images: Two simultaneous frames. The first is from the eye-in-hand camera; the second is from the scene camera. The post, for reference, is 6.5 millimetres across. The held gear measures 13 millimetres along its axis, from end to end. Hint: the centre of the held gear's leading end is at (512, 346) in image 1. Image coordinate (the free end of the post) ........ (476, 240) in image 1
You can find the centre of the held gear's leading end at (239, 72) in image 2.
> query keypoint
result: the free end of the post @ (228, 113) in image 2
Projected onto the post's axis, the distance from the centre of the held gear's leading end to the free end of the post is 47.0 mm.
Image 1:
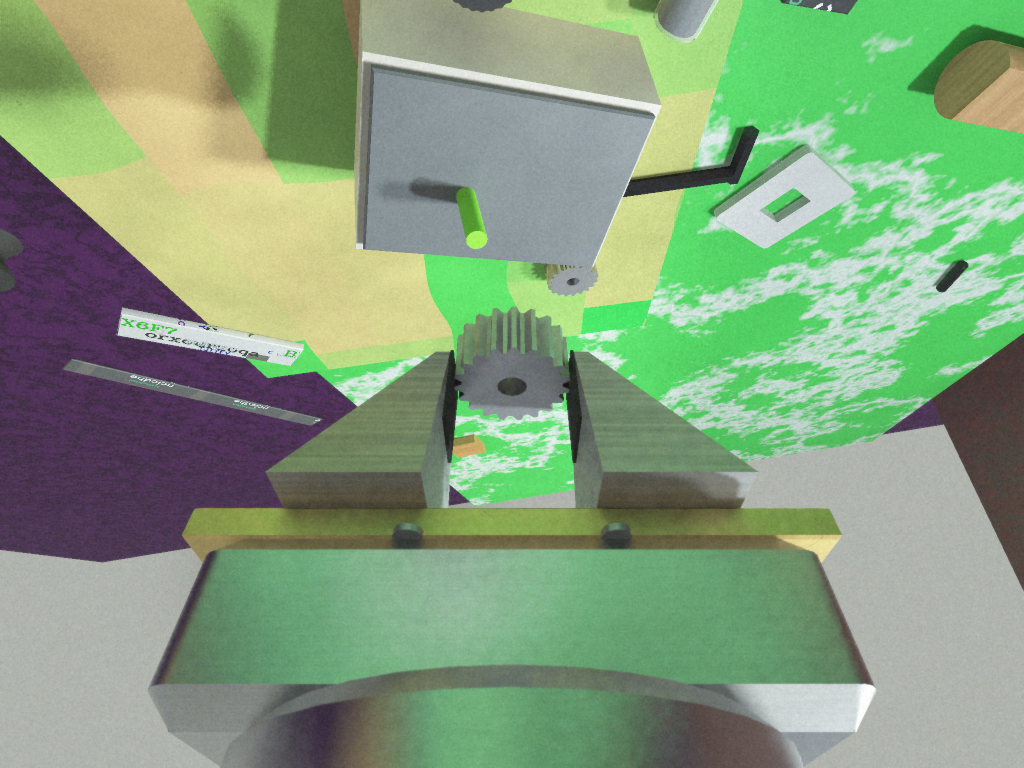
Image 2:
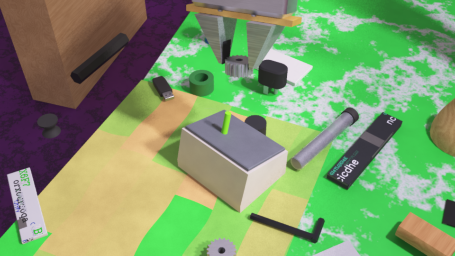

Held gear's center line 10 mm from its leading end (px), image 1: (512, 377)
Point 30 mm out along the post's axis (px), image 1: (493, 306)
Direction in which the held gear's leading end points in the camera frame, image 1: [0.00, -0.78, 0.63]
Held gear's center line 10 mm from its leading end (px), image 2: (239, 62)
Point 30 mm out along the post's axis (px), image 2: (233, 87)
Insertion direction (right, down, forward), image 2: [-0.17, 0.82, 0.54]
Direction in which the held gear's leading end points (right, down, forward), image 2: [0.00, 0.88, 0.48]
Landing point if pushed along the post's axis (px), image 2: (230, 113)
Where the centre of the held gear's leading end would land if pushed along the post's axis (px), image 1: (483, 234)

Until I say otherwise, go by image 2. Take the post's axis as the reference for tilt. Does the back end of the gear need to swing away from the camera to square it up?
No

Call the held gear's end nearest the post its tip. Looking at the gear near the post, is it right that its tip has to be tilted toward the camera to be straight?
No

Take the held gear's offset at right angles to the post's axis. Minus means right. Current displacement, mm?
-2.4 mm

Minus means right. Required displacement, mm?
2.4 mm

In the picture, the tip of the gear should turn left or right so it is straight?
left

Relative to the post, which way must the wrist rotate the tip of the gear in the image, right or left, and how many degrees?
Left, 10.1 degrees
